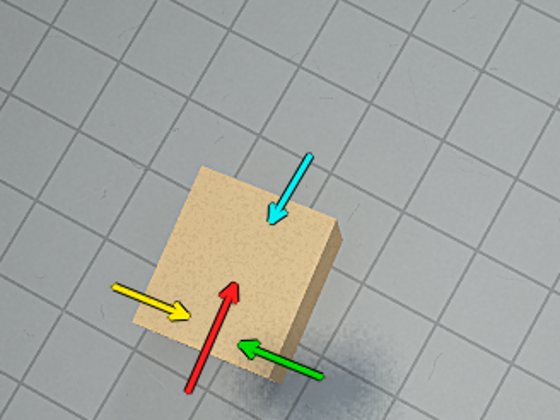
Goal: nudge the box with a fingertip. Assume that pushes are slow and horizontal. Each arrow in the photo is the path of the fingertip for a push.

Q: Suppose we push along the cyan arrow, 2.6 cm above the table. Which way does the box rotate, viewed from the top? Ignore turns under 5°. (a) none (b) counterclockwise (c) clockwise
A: a
